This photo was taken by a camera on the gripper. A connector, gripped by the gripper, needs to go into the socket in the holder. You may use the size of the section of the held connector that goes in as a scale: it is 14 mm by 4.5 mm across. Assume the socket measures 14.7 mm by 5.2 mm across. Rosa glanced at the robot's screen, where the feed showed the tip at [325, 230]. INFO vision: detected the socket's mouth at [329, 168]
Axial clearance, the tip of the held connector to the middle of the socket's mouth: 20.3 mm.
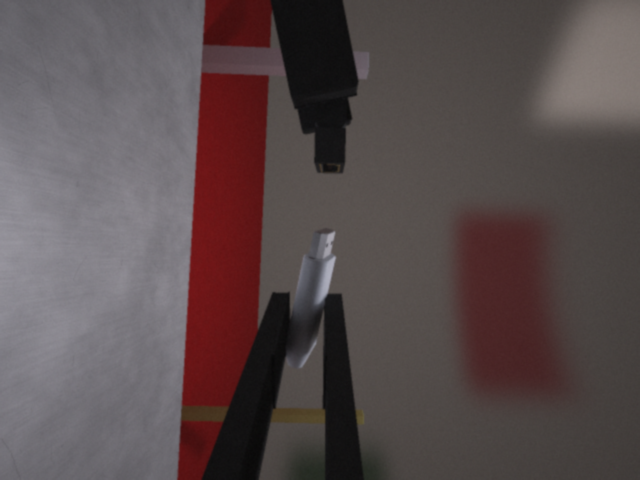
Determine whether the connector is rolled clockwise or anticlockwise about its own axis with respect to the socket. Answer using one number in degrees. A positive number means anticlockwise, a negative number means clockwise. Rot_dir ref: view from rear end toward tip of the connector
14
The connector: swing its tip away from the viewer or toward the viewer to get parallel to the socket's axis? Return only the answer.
away
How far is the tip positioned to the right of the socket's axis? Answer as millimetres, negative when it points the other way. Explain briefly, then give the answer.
Tip at [325, 230], socket at [329, 168]
Gap along the axis ≈ 20.3 mm
Pushed straight in, it lands at [327, 172]
Its miss has a component of 2.4 px to the left
Scale that way ≈ 3.0 px/mm
Offset = 2.4 / 3.0 = 0.8 mm
Final answer: -0.8
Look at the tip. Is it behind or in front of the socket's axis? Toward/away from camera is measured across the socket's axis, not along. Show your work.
Tip at [325, 230], socket at [329, 168]
Gap along the axis ≈ 20.3 mm
Pushed straight in, it lands at [327, 172]
Its miss has a component of 3.5 px away from the viewer
Scale that way ≈ 0.52 px/mm
Offset = 3.5 / 0.52 = 6.7 mm
Final answer: behind
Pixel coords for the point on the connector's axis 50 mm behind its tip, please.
[298, 357]
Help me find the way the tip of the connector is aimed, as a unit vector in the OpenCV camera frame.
[0.21, -0.96, -0.17]
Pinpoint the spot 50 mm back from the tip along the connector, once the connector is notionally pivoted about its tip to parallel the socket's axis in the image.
[322, 369]
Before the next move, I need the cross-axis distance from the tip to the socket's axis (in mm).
6.7 mm
